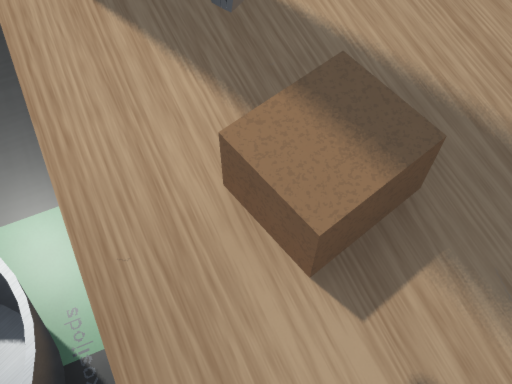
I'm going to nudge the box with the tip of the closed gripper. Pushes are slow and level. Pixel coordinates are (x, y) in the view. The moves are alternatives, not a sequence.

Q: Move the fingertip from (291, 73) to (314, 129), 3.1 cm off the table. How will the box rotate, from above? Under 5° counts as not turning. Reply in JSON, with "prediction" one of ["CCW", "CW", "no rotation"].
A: {"prediction": "no rotation"}

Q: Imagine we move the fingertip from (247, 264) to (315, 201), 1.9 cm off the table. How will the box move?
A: It slides, and turns counterclockwise by about 15° (seen from above).

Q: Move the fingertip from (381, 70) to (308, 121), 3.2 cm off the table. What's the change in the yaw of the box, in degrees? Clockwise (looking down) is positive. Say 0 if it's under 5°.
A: -26

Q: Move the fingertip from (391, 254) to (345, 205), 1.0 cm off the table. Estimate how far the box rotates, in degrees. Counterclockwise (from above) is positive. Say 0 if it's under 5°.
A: 0

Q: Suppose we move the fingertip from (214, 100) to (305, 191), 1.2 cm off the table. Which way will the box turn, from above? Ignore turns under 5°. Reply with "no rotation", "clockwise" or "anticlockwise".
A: anticlockwise

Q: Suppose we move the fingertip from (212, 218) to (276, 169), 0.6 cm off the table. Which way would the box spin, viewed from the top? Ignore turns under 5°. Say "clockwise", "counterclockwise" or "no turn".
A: clockwise

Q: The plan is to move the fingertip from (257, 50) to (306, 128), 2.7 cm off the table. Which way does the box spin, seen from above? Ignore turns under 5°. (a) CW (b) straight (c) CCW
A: b

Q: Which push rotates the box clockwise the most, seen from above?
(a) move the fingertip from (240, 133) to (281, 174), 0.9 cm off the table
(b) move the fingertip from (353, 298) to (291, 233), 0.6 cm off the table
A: (b)

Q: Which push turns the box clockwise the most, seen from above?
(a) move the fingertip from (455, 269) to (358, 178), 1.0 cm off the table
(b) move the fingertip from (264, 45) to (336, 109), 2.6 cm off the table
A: (b)
